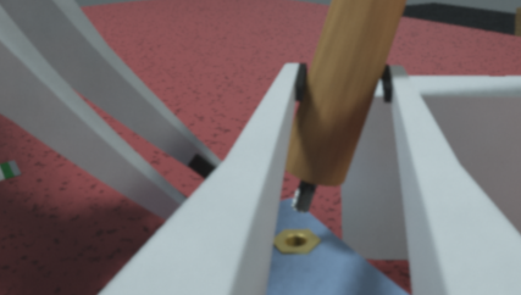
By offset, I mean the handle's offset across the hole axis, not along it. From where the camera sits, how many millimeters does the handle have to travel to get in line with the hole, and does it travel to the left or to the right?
2.0 mm, to the left
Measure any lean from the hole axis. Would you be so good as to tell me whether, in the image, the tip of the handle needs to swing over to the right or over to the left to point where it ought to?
It needs to swing 19° over to the right.
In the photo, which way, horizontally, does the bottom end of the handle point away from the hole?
Left
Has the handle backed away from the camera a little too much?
Yes
